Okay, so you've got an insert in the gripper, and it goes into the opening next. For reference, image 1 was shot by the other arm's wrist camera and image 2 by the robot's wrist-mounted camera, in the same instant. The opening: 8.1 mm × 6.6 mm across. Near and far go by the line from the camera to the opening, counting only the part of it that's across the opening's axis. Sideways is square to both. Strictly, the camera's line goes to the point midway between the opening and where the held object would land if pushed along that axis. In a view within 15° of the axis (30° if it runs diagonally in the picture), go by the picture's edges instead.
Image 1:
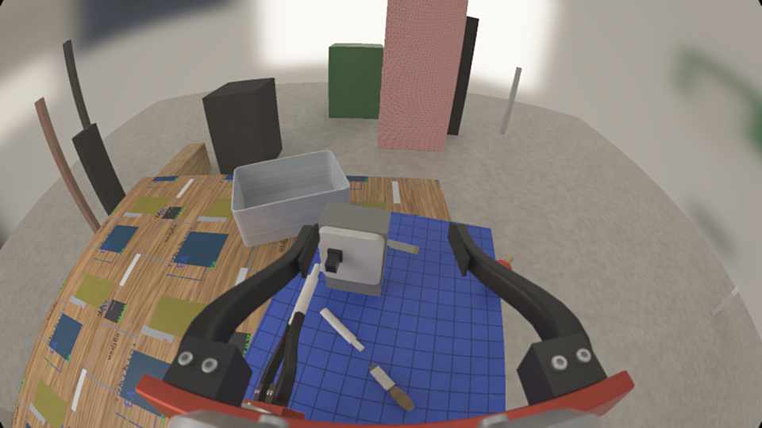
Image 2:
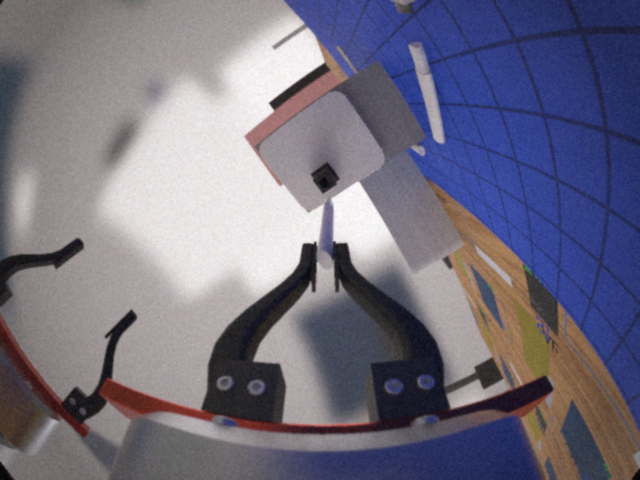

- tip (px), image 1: (318, 265)
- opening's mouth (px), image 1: (330, 269)
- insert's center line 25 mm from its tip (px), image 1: (310, 284)
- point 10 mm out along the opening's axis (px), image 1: (327, 276)
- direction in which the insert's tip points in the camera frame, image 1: [0.15, -0.61, 0.78]
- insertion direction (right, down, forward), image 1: [0.14, -0.64, 0.75]
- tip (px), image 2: (329, 201)
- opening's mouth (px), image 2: (324, 182)
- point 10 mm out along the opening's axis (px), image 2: (324, 186)
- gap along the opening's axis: 2 mm
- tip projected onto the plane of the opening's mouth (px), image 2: (329, 200)
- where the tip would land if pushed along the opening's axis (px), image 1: (318, 264)
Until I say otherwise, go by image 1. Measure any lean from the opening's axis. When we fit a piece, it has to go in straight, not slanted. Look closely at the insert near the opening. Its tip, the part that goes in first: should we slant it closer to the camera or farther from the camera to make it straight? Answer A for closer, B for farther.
A
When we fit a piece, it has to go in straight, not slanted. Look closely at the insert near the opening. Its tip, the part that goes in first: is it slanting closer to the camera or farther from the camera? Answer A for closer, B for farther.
B
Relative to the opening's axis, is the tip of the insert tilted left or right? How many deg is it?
1° right
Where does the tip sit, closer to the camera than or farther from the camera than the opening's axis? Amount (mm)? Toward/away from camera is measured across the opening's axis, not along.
1 mm closer
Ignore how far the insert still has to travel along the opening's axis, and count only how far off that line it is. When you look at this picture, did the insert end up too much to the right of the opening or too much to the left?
left
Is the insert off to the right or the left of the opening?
It's off to the left.
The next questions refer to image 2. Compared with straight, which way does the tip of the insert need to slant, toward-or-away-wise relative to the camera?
Away from the camera
